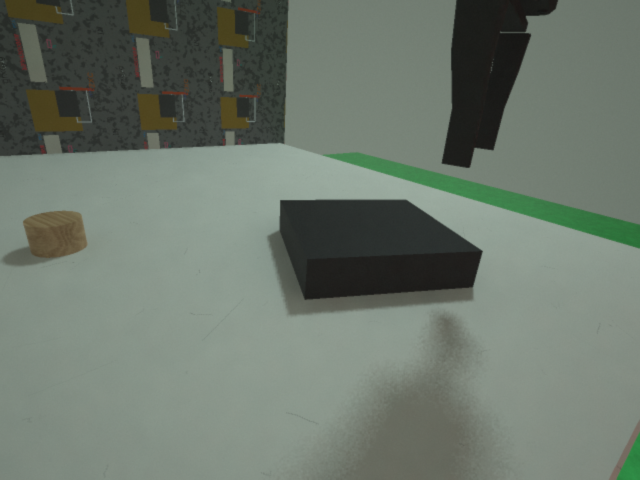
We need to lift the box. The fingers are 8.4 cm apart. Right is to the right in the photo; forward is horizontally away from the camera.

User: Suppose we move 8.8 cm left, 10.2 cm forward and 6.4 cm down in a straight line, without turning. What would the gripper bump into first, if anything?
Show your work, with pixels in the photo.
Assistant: Path of the gripper's tip: (471, 155) to (324, 197)
Height above the table: 10.4 cm to 4.0 cm
Nothing is in the way.
Answer: Nothing
